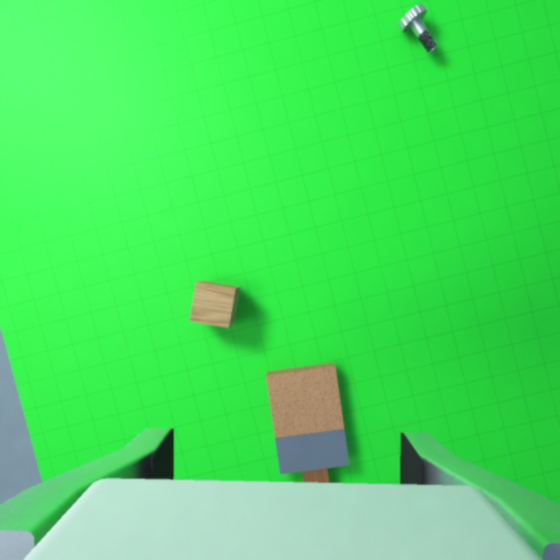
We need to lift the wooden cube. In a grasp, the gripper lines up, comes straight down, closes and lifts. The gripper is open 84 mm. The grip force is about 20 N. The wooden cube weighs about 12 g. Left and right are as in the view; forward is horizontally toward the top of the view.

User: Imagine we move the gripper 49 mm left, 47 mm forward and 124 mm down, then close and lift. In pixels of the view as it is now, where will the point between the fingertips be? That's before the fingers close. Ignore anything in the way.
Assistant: [215, 302]

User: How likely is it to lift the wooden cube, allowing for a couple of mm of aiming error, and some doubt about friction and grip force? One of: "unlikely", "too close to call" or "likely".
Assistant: likely

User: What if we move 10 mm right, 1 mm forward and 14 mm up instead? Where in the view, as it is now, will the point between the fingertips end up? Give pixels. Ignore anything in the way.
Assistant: [316, 473]

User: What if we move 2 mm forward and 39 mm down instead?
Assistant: [286, 412]

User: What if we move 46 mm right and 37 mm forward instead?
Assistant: [410, 357]

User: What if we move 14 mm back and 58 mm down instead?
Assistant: [286, 430]

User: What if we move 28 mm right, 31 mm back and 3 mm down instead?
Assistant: [359, 533]

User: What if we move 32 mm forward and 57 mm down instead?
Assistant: [286, 341]

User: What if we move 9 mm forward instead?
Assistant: [286, 432]

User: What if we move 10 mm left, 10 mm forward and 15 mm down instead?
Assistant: [263, 413]
